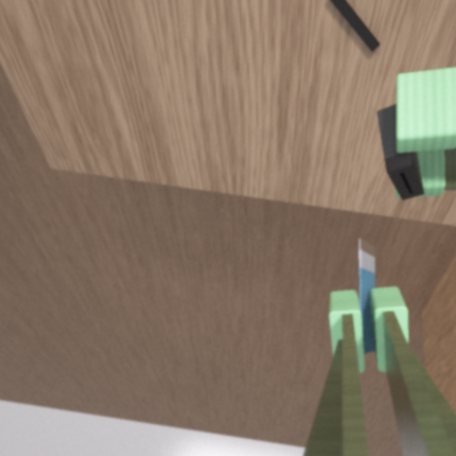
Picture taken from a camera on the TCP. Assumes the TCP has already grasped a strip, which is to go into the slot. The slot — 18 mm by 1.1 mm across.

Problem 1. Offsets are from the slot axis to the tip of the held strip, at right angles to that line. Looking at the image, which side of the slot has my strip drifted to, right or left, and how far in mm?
Left, 17 mm

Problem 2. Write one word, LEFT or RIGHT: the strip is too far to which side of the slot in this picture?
LEFT

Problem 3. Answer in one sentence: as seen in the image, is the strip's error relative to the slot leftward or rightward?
Its error is leftward.

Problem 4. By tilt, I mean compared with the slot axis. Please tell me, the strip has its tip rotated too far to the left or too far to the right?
Too far to the right.

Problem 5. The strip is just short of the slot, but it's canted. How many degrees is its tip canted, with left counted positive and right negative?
-7°

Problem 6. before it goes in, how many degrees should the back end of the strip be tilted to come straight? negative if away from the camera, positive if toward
+8°

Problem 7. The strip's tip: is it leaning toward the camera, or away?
toward

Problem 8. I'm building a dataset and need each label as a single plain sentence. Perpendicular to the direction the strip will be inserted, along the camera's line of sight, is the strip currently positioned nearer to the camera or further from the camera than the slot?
It is positioned further from the camera.

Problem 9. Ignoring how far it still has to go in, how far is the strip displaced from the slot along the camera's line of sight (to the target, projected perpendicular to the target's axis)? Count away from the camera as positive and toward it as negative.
+2 mm

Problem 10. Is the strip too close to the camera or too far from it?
Too far
